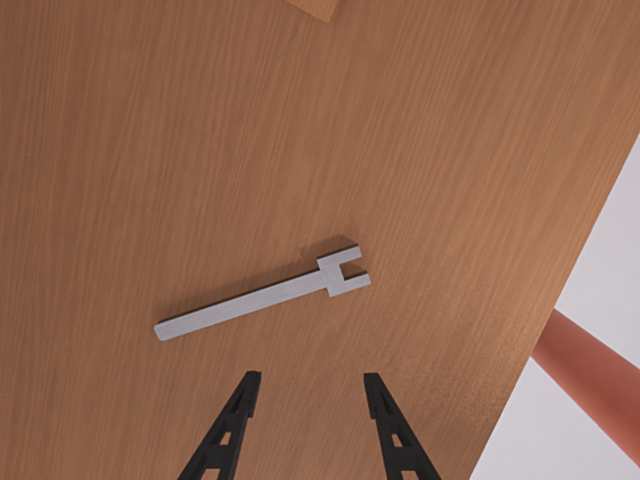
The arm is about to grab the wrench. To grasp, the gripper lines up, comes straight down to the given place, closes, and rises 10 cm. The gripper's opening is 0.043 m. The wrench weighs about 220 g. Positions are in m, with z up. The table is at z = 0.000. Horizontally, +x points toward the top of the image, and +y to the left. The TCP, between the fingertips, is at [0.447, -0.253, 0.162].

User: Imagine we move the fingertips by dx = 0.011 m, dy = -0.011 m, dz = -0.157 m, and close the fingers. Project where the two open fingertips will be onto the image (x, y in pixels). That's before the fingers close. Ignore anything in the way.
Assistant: [301, 248] and [355, 249]

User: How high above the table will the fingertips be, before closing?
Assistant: 0.005 m

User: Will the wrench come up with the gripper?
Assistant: No

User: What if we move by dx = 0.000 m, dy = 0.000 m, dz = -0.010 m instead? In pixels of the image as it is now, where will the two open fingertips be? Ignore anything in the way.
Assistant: [264, 362] and [360, 363]

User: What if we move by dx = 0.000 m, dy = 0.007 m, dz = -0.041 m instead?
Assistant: [258, 329] and [340, 330]

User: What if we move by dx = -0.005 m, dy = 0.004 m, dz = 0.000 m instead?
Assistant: [253, 385] and [354, 386]

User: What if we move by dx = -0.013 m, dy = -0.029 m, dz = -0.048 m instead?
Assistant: [327, 343] and [404, 344]

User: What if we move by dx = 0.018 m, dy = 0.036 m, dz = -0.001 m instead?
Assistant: [172, 336] and [276, 338]

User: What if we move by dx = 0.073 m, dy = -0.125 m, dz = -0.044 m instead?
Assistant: [527, 188] and [615, 189]

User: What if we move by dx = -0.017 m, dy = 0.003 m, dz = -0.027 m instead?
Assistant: [263, 373] and [349, 374]
